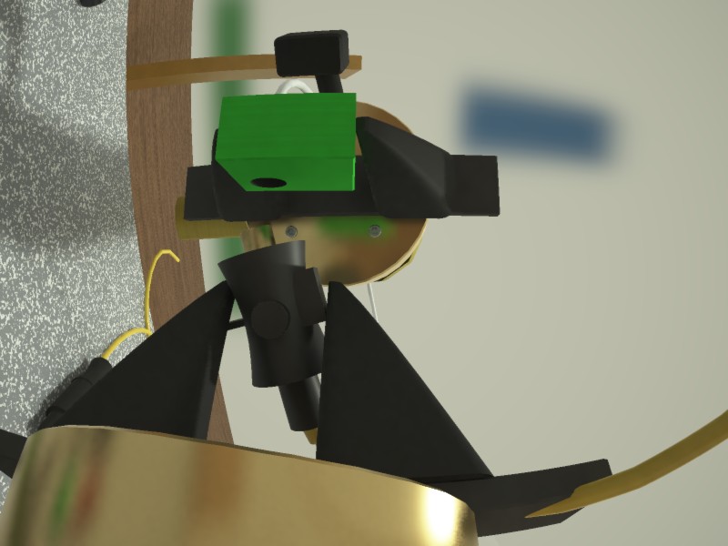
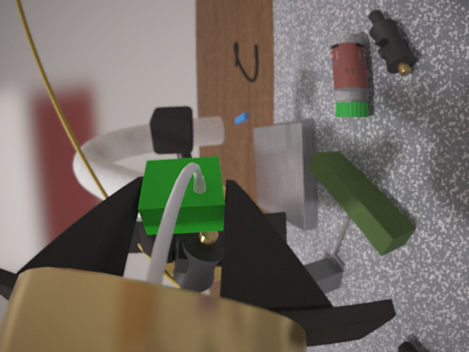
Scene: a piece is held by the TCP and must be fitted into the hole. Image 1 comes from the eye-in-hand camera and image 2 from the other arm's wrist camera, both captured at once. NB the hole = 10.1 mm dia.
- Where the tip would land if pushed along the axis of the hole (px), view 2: [208, 215]
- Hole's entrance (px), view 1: [268, 182]
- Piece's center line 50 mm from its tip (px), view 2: [190, 282]
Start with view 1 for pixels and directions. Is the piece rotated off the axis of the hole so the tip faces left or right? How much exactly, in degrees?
Left, 16°
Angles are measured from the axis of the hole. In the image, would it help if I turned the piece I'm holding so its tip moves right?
Yes
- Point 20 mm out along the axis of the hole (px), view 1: [265, 256]
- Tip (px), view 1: [255, 229]
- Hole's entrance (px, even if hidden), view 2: [201, 216]
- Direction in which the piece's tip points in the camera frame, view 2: [0.30, -0.77, -0.57]
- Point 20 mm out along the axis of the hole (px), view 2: [204, 241]
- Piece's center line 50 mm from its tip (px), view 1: [306, 406]
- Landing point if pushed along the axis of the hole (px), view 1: [257, 183]
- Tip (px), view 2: [209, 232]
